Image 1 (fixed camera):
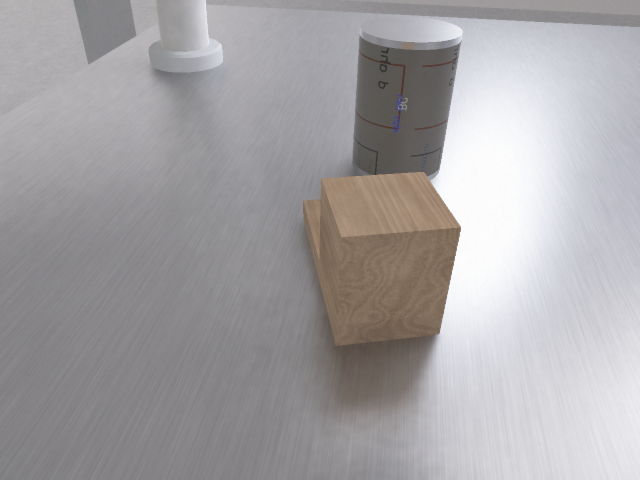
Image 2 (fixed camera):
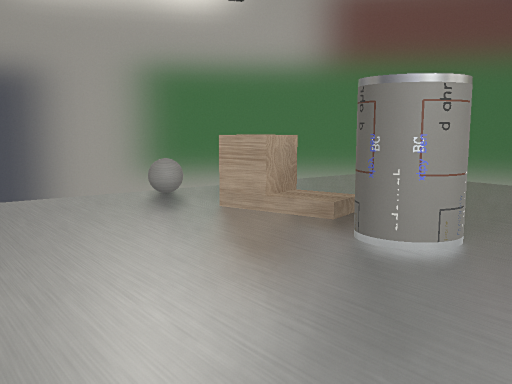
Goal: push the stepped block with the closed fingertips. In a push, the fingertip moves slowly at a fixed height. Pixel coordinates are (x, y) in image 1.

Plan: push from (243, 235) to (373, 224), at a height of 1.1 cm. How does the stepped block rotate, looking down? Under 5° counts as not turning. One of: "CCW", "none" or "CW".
CW
